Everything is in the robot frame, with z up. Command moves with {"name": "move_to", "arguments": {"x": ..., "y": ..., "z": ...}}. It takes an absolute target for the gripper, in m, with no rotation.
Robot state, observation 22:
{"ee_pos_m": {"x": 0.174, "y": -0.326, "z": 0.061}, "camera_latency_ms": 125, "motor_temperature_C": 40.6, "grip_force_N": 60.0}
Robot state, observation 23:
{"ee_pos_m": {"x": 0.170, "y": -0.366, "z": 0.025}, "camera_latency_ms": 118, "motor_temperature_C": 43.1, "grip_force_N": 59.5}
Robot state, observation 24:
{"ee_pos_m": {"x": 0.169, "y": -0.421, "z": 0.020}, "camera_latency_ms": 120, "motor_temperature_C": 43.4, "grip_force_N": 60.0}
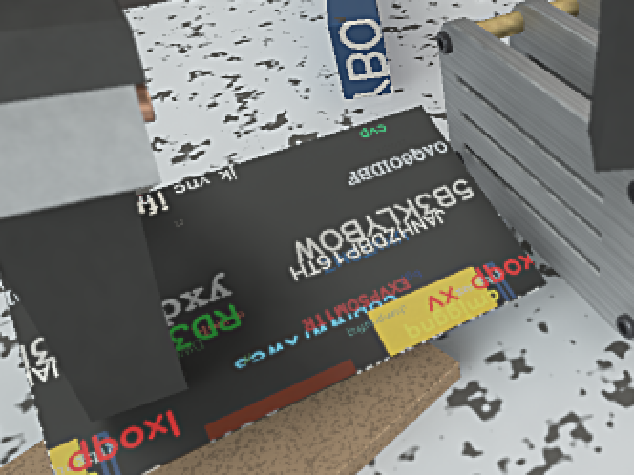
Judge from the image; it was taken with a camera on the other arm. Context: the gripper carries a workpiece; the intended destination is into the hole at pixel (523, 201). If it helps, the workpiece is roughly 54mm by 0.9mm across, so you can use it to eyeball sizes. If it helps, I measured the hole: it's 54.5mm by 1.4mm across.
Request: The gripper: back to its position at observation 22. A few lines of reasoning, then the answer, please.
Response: Now at {"x": 0.169, "y": -0.421, "z": 0.020}
Move by {"x": 0.005, "y": 0.095, "z": 0.041}
x: 0.169 + 0.005 = 0.174
y: -0.421 + 0.095 = -0.326
z: 0.020 + 0.041 = 0.061
=> {"name": "move_to", "arguments": {"x": 0.174, "y": -0.326, "z": 0.061}}
